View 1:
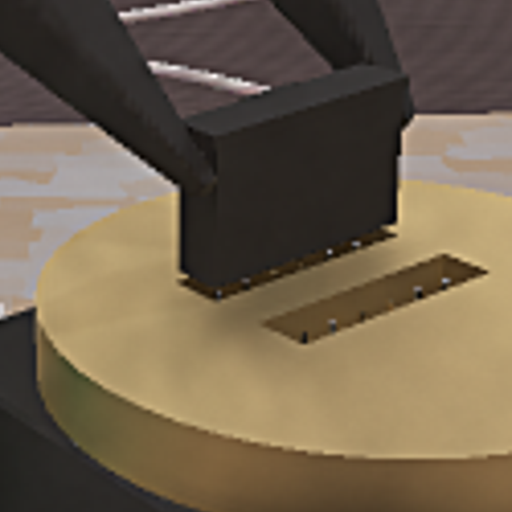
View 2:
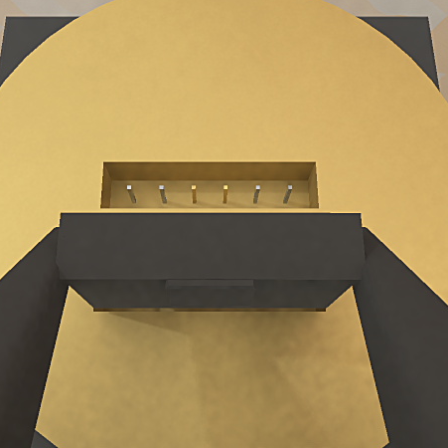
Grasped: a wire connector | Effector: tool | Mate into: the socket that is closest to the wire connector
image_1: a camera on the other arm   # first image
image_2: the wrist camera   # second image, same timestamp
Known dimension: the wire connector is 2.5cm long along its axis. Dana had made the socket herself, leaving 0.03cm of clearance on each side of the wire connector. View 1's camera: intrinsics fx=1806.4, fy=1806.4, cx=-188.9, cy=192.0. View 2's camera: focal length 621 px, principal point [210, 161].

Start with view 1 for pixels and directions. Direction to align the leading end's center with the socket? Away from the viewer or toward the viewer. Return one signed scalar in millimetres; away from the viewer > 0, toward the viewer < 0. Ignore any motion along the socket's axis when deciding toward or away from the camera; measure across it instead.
+0.1
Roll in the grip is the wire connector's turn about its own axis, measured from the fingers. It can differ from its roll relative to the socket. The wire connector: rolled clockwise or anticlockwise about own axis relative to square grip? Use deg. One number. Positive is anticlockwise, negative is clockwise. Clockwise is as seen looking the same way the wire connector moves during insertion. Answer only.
0
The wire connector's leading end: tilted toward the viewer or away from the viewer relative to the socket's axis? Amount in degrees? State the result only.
0°
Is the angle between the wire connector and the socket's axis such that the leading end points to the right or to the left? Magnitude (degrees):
0°
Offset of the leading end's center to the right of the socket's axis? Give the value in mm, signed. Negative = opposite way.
-0.1
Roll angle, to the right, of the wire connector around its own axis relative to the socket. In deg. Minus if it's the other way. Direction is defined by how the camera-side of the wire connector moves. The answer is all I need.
0
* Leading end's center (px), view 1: [289, 248]
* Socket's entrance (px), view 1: [289, 258]
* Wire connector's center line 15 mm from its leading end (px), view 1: [291, 160]
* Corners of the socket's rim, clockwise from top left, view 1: [175, 282], [356, 218], [399, 235], [215, 302]
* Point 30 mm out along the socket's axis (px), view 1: [295, 80]
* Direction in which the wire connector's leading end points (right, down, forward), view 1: [0.07, 0.92, 0.38]
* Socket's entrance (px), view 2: [209, 284]
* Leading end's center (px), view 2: [210, 282]
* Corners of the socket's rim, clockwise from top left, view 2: [96, 258], [322, 258], [326, 311], [93, 311]
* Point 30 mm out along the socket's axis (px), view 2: [209, 240]
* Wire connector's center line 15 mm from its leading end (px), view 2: [210, 263]
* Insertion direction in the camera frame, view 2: [0.00, 0.38, 0.93]
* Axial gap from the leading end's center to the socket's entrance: 1.8 mm
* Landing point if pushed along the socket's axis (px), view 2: [210, 284]
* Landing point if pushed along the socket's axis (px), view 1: [288, 258]
